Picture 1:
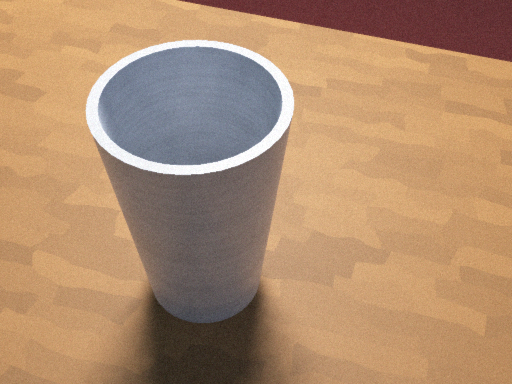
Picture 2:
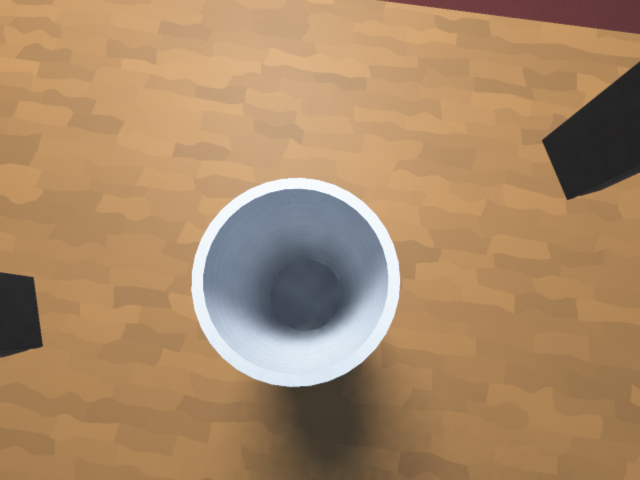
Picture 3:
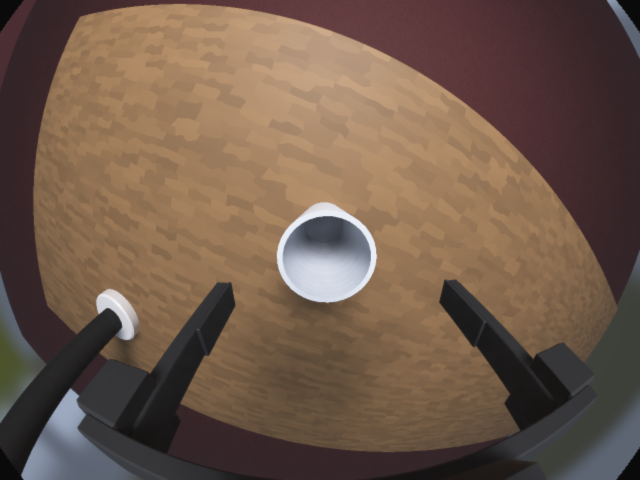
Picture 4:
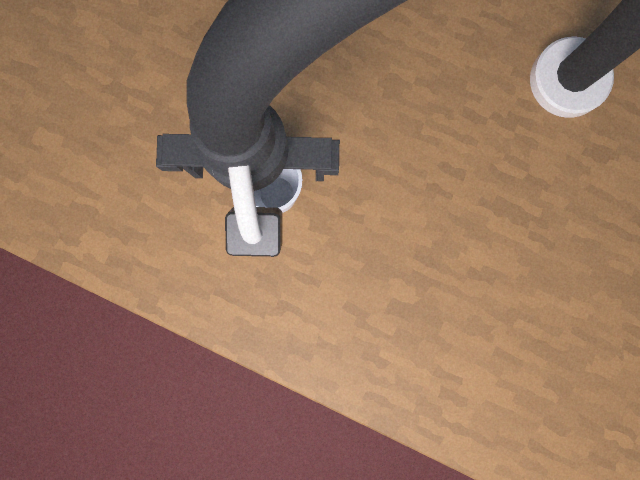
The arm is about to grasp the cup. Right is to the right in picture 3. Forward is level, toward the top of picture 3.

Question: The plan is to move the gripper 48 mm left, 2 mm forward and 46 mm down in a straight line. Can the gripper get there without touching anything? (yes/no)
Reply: yes
